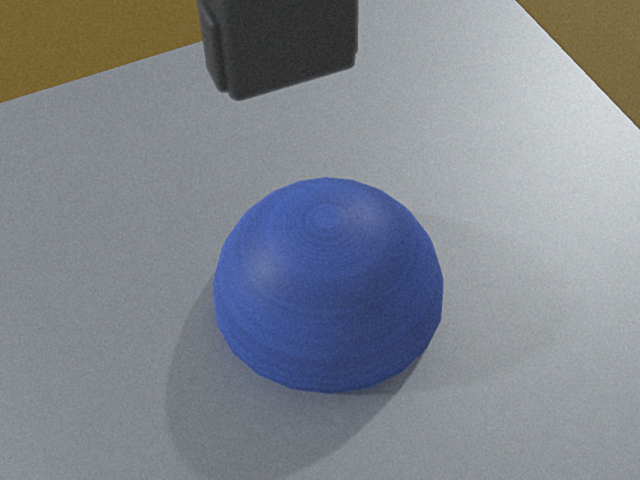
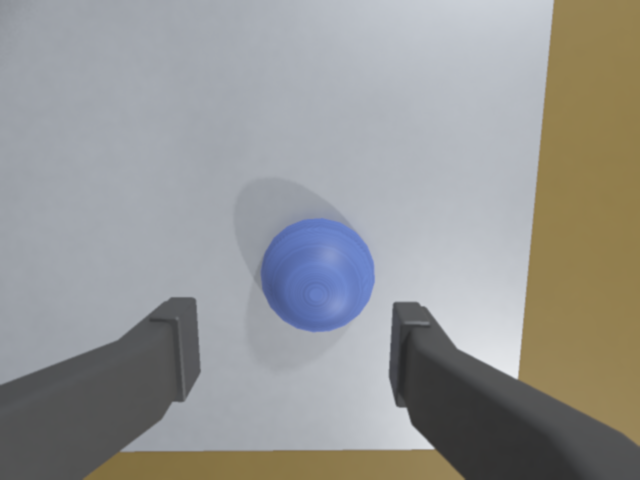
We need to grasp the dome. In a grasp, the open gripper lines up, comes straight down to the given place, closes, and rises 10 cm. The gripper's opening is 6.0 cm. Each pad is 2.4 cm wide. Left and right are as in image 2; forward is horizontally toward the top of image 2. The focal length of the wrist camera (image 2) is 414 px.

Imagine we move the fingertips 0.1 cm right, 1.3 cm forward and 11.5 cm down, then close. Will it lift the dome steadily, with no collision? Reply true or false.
false
